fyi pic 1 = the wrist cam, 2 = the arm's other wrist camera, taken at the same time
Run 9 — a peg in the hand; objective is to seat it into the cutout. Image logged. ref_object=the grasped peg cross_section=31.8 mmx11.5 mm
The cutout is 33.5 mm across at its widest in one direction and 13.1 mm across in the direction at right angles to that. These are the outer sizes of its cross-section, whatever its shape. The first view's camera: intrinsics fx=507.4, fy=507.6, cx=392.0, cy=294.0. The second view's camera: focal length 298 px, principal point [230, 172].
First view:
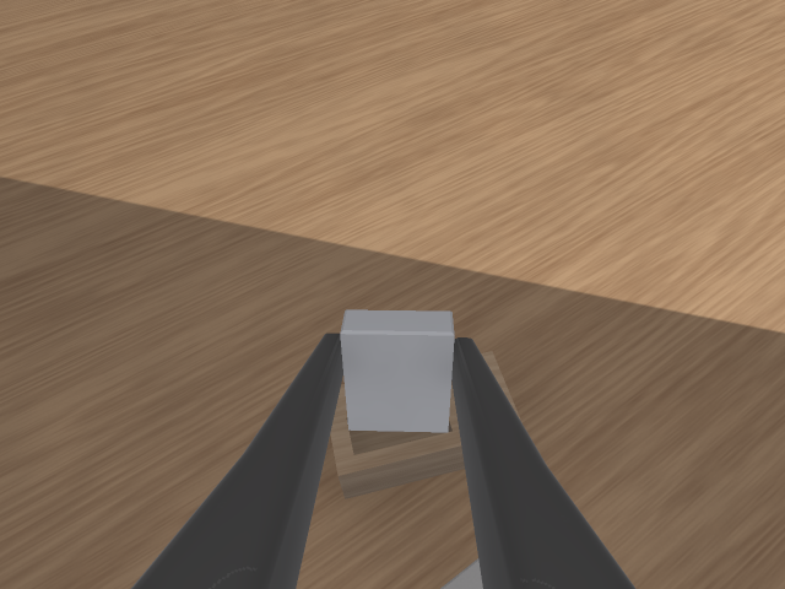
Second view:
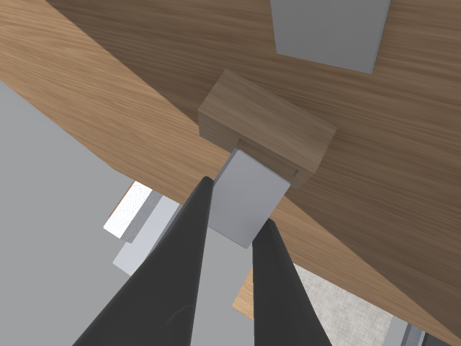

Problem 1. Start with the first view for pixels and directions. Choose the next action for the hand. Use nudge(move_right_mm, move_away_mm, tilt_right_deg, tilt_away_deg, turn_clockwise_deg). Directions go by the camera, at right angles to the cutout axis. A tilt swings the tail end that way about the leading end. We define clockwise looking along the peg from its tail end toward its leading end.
nudge(0.1, -0.1, 1, -21, -16)
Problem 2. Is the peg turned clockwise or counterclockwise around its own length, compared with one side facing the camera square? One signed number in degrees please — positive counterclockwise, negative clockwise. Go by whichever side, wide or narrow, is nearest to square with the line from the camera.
-2
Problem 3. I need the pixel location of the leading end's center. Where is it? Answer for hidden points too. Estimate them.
[398, 419]
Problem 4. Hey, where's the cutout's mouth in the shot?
[399, 424]
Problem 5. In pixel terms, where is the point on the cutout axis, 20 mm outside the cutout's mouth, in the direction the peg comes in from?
[399, 399]
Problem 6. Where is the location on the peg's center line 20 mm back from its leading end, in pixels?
[398, 373]
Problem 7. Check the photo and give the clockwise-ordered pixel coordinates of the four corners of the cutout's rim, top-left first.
[346, 417], [441, 395], [452, 431], [353, 455]
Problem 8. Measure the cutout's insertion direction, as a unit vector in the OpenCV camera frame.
[0.01, 0.59, 0.81]
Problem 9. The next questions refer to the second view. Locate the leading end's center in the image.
[263, 164]
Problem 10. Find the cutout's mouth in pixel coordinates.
[266, 158]
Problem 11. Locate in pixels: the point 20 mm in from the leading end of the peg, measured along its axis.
[241, 197]
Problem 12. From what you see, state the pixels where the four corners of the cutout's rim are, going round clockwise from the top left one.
[239, 137], [299, 170], [292, 178], [236, 147]
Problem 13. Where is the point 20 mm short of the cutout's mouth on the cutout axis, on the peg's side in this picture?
[247, 191]
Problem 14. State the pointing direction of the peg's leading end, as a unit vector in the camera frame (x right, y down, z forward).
[0.55, -0.83, -0.07]
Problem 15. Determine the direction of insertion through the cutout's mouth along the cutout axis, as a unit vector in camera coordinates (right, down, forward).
[0.49, -0.82, 0.28]
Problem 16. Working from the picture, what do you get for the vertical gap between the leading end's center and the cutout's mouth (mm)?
3.9 mm
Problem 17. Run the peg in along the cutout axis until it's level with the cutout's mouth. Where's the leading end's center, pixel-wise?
[266, 158]
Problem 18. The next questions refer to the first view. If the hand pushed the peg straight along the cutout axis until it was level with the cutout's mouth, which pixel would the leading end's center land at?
[398, 424]
